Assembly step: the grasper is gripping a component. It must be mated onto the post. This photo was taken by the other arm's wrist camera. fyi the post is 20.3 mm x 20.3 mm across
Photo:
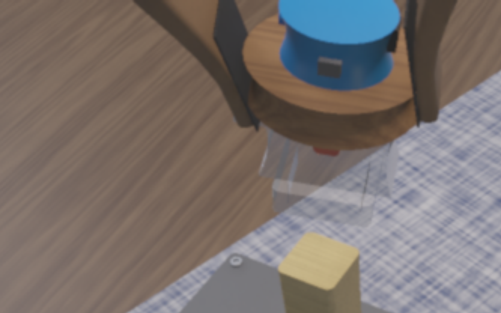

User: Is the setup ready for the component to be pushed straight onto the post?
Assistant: Not yet. Swing the component's rear end 6 deg left and 4 deg farther from the camera, pivoting on its leading end. Turn it 20 deg clockwise, as seen from its rear end. Shift the component 5 mm left and 7 mm closer to the camera. Then guide it straight on.
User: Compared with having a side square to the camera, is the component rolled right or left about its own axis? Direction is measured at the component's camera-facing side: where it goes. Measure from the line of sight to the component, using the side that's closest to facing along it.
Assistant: left
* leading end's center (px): (328, 186)
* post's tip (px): (318, 259)
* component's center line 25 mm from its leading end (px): (333, 113)
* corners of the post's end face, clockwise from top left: (307, 230), (361, 250), (330, 291), (275, 269)
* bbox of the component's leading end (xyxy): [271, 146, 382, 229]
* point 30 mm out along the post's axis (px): (311, 181)
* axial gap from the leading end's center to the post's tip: 22 mm
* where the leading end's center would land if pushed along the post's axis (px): (333, 242)
